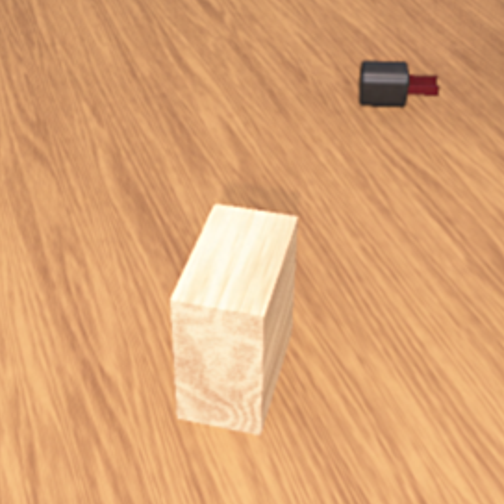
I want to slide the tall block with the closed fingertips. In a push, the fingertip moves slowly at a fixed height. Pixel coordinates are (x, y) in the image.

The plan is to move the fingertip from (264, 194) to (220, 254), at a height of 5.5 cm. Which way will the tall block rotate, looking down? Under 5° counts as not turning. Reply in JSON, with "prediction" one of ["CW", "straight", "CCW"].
{"prediction": "CCW"}
